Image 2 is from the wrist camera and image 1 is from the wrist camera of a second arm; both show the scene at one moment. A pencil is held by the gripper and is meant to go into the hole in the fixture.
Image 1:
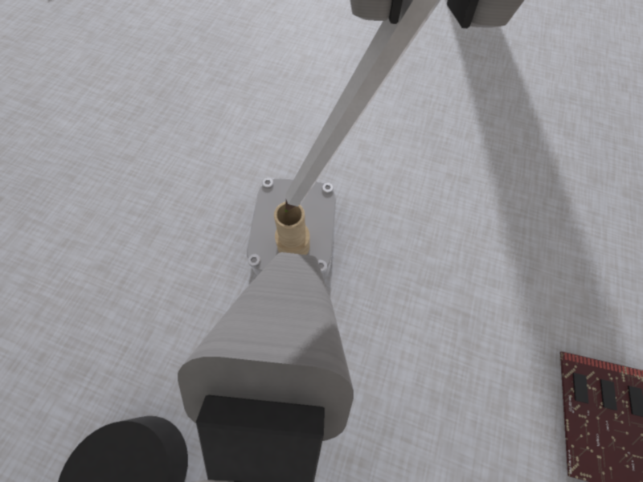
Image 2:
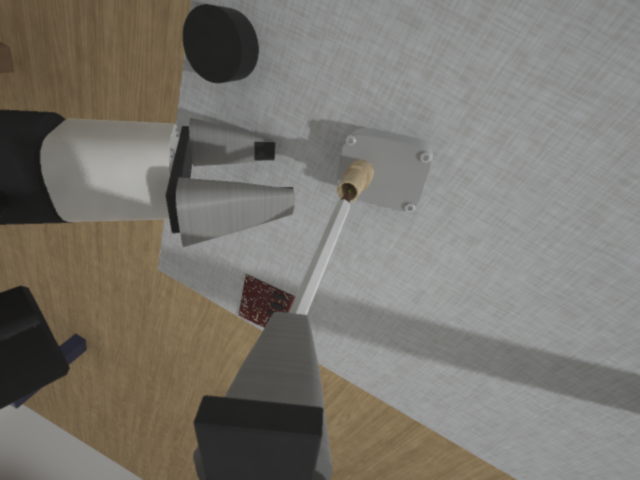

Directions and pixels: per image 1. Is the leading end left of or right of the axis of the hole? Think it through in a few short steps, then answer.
Leading end at (285, 211), hole at (289, 214)
Gap along the axis ≈ 0.3 mm
Pushed straight in, it lands at (285, 211)
Its miss has a component of 2.9 px left
Scale that way ≈ 2.24 px/mm
Offset = 2.9 / 2.24 = 1.3 mm
Answer: left
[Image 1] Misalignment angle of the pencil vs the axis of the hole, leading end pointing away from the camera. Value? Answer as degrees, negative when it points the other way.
4
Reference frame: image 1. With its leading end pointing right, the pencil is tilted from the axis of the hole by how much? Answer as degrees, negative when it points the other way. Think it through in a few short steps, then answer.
Leading end at (285, 211)
50 mm back along its center line: (329, 142)
If it were straight, that would be at (273, 132)
The difference has a component of 54.1 px right
At about 3.21 px/mm, that's 54.1 / 3.21 = 16.9 mm
Its tail end leans asin(16.9 / 50) = 20° that way, so its leading end points left
Answer: -20
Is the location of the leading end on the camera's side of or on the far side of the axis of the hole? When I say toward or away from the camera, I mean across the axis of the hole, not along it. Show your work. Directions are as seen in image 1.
Image 1: leading end at (285, 211), hole at (289, 214)
Image 2: leading end at (350, 189), hole at (347, 191)
Let g be the gap along the axis, d the offset away from image 1's camera, and s the offset to the right in image 1
s ≈ -1.3 mm
In image 1 it looks 1.6 mm out along the axis: 0.48 g + 0.88 d + 0.01 s = 1.6
In image 2 it looks -1.7 mm out along the axis: 0.44 g - 0.54 d + 0.72 s = -1.7
Solving: g = 0.3 mm, d = 1.7 mm
Answer: far side
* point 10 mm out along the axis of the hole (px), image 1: (287, 203)
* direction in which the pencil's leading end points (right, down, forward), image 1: [-0.37, 0.36, 0.86]
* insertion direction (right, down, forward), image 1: [-0.02, 0.40, 0.92]
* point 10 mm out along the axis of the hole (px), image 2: (343, 198)
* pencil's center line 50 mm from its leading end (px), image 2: (322, 255)
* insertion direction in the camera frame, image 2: [0.32, -0.49, 0.81]
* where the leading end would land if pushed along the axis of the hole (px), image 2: (350, 189)
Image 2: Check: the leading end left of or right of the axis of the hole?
right
